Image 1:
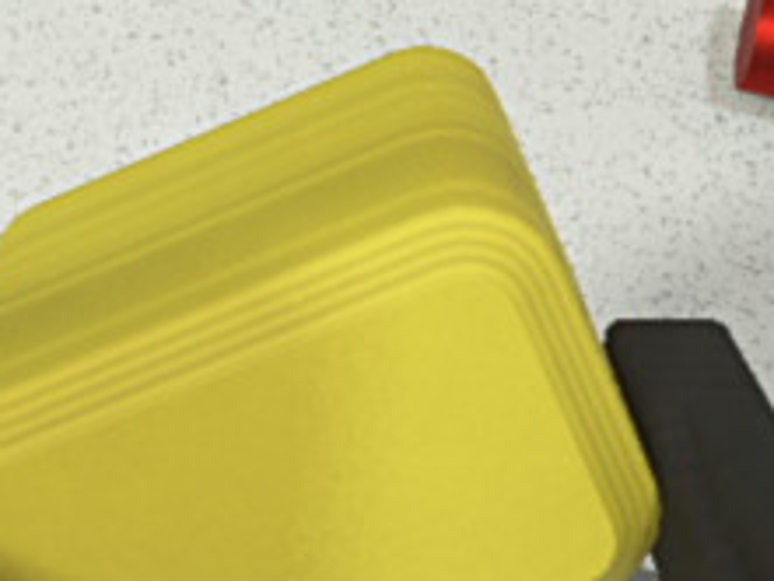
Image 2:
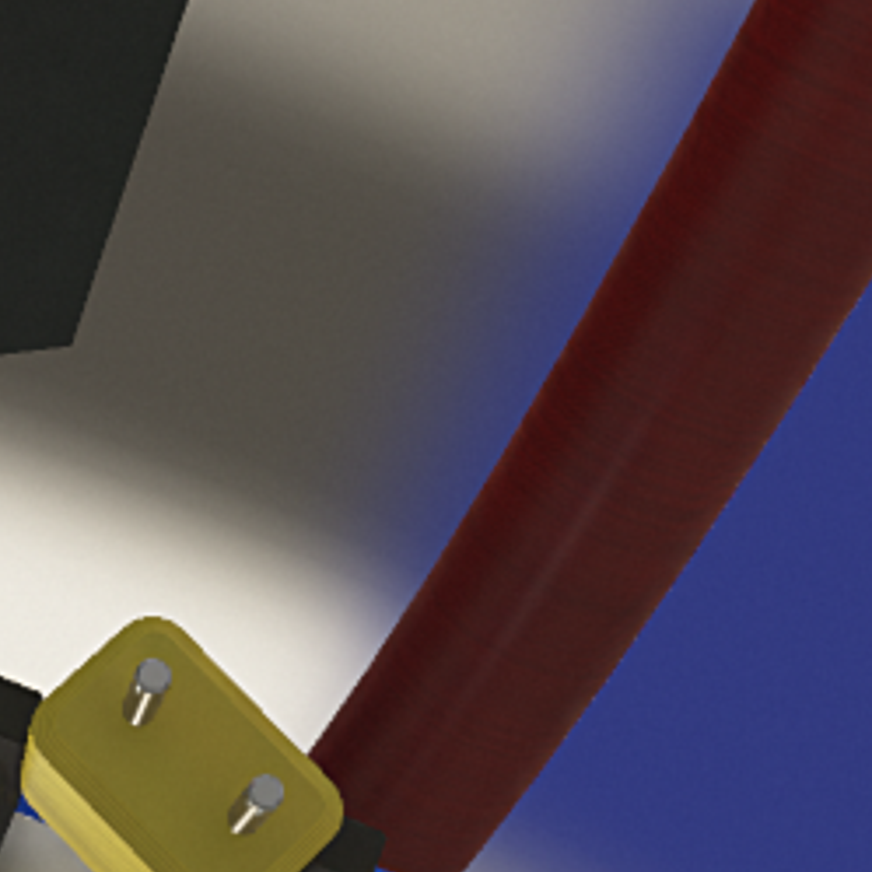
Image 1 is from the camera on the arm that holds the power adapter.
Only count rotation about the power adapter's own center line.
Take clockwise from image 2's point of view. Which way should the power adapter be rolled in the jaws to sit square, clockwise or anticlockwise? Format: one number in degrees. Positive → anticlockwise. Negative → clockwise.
25
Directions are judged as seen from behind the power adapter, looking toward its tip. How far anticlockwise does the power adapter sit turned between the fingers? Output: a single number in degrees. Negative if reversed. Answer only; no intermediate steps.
25
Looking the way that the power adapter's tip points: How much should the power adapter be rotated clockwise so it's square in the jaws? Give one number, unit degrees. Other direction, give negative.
25
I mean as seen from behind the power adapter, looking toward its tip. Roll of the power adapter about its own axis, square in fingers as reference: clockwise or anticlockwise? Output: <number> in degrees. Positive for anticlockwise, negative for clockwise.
25
